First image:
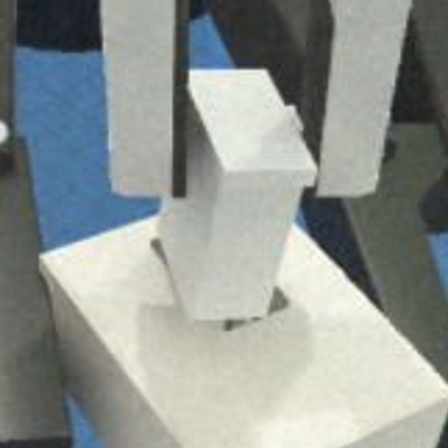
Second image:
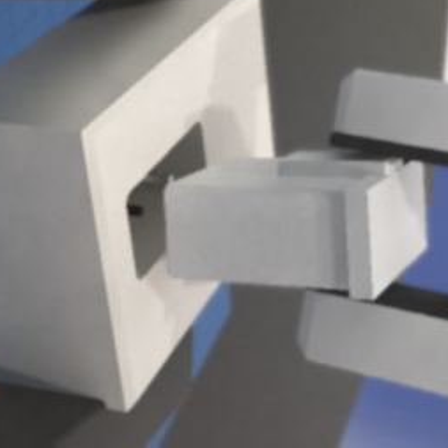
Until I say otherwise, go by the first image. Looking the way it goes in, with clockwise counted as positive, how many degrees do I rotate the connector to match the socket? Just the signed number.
-18

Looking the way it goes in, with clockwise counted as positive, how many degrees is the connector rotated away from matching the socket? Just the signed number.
+18

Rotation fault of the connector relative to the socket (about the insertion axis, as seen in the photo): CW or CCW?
CW

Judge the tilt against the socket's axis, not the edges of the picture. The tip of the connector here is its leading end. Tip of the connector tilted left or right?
Left

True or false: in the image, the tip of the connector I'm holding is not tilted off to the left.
False

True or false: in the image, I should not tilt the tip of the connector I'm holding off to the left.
True

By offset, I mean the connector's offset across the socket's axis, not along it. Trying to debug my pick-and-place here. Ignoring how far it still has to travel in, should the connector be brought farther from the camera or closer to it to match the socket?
Farther

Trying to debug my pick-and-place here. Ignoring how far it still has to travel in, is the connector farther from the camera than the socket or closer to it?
Closer

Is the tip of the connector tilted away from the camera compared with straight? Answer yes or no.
no

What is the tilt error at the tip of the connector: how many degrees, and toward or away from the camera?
3° toward the camera

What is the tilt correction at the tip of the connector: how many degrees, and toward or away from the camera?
3° away from the camera

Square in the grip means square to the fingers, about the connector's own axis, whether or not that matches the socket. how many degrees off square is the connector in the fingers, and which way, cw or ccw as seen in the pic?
13° ccw

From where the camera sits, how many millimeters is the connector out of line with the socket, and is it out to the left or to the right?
1.0 mm, to the left

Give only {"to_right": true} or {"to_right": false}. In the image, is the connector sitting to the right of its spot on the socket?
{"to_right": false}

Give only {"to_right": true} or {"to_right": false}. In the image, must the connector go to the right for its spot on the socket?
{"to_right": true}
